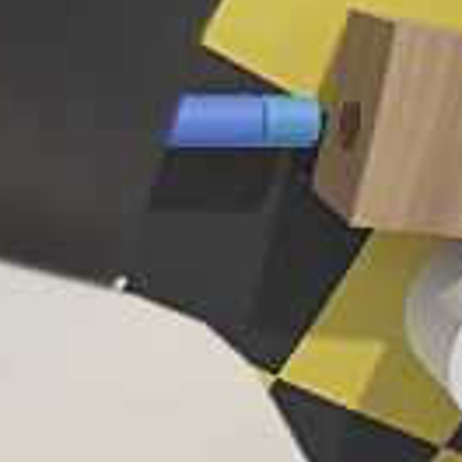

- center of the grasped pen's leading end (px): x=314, y=121
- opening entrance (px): x=349, y=123
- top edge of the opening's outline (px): x=353, y=97
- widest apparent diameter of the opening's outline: 53 px
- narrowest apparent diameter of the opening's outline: 22 px
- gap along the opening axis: 6.7 mm
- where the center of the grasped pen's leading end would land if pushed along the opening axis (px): x=345, y=125
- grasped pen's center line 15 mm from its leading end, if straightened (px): x=240, y=110
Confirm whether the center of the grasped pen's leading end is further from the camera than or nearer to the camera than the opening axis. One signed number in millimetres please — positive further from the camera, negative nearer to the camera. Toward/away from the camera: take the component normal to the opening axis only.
1.6
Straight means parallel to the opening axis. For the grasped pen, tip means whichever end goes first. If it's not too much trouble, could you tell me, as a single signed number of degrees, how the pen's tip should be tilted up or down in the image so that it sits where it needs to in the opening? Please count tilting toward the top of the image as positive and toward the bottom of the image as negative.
-8°
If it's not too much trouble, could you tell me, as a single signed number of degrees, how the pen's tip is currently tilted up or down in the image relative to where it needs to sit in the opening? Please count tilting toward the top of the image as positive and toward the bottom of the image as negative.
+8°
